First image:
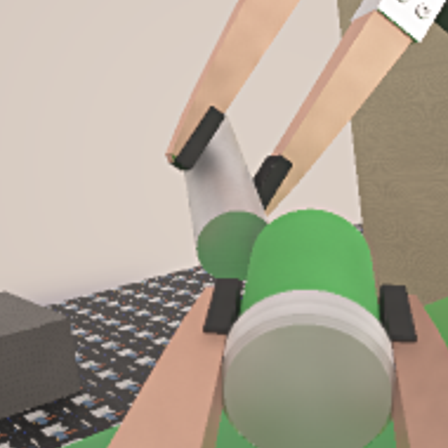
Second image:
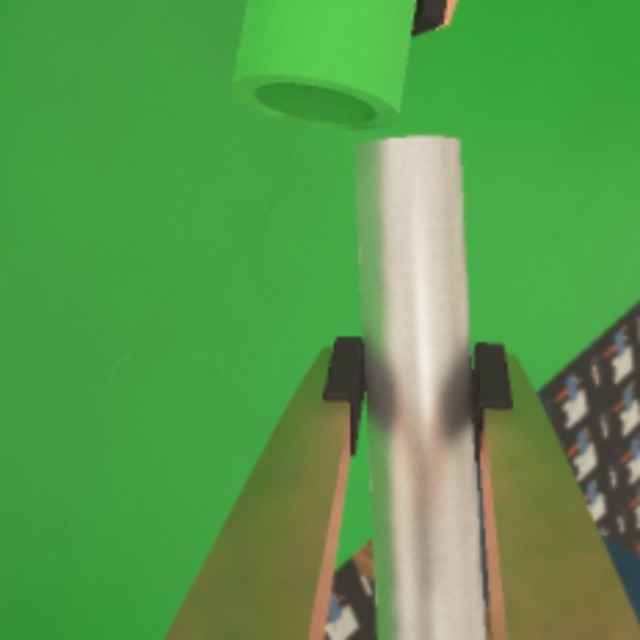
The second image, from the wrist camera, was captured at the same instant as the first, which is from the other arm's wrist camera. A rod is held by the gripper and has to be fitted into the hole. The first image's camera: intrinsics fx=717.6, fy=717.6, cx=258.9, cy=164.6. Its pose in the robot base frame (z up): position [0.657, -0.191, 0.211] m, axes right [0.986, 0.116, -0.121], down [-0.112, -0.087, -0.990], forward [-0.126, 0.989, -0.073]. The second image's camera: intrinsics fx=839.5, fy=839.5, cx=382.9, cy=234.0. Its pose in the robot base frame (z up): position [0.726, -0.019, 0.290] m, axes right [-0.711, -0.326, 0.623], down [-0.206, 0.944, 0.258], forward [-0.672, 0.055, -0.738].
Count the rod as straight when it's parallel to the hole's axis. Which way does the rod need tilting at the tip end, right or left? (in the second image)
Right

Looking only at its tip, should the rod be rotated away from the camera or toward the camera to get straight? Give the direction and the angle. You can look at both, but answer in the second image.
Away from the camera, 7°

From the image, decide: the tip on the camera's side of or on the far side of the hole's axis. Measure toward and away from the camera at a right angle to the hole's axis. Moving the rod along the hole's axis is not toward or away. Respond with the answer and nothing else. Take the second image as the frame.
far side

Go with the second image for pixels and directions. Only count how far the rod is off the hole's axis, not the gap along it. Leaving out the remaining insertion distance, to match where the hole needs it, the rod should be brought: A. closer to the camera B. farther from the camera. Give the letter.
A
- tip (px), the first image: x=235, y=246
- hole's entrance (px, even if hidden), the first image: x=310, y=264
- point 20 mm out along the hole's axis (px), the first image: x=311, y=227
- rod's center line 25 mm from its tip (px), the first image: x=224, y=203
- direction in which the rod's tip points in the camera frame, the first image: [0.15, 0.36, -0.92]
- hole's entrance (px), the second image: x=315, y=104
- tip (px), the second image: x=406, y=144
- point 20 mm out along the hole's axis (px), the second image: x=295, y=222
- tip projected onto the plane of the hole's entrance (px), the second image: x=408, y=131
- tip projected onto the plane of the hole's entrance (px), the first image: x=234, y=251

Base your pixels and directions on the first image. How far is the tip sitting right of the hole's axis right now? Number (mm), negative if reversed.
-17.7

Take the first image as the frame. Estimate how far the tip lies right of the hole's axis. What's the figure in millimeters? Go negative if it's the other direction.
-17.7
